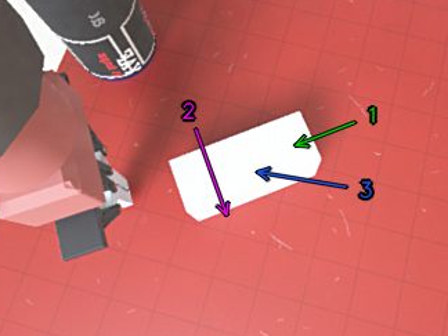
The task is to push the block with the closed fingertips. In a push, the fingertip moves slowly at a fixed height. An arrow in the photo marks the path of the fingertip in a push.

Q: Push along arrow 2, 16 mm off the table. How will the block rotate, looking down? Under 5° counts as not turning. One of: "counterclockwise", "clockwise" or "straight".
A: counterclockwise

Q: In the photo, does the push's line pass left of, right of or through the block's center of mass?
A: Left of it

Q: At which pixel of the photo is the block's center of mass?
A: [247, 168]

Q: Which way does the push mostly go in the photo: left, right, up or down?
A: down

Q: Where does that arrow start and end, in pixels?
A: From [195, 129] to [226, 214]
